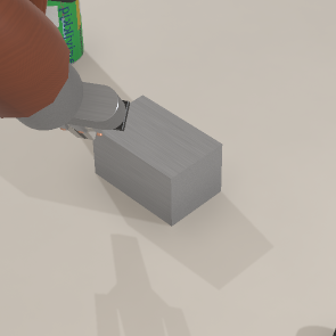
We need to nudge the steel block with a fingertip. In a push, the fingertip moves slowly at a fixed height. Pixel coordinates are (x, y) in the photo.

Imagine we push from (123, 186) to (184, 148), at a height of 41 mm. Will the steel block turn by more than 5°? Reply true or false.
true
